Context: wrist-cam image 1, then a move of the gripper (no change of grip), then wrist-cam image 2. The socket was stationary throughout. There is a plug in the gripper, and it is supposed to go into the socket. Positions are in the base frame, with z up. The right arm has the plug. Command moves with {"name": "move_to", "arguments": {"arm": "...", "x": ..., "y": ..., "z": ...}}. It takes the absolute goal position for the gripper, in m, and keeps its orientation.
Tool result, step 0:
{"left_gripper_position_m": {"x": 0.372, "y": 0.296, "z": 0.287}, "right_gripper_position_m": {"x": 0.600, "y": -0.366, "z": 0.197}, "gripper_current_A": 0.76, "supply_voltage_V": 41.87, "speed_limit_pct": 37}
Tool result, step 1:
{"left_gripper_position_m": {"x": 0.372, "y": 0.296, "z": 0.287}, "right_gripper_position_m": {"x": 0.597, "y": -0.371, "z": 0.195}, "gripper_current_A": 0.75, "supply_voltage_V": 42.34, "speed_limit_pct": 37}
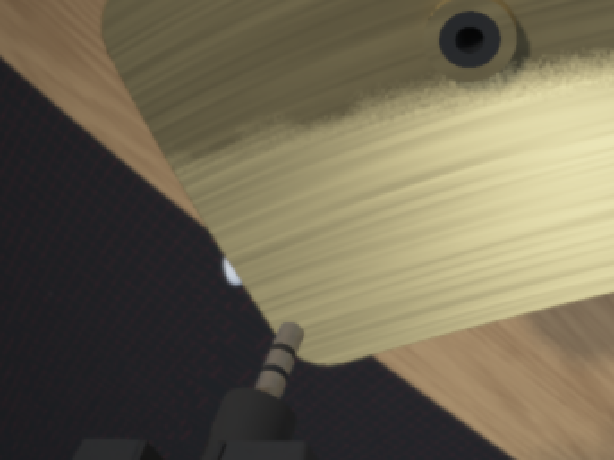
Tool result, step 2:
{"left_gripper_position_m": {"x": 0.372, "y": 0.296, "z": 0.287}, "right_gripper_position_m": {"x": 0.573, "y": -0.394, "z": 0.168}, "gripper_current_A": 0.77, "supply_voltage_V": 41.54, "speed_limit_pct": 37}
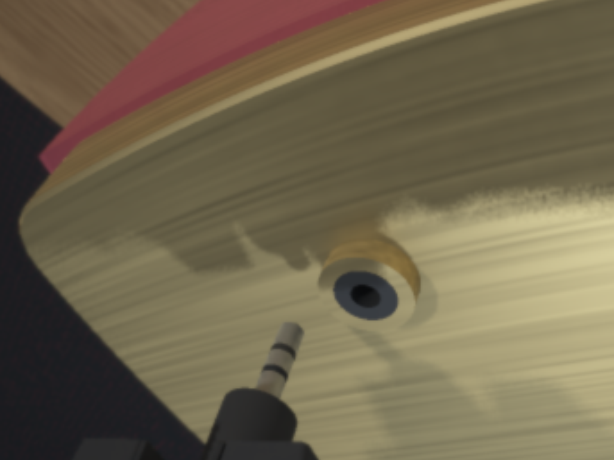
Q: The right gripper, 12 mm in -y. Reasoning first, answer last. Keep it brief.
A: Now at {"x": 0.573, "y": -0.394, "z": 0.168}
Move by {"x": 0.000, "y": -0.012, "z": 0.000}
x: 0.573 + 0.000 = 0.573
y: -0.394 - 0.012 = -0.406
z: 0.168 + 0.000 = 0.168
Answer: {"name": "move_to", "arguments": {"arm": "right", "x": 0.573, "y": -0.406, "z": 0.168}}

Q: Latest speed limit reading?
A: 37%
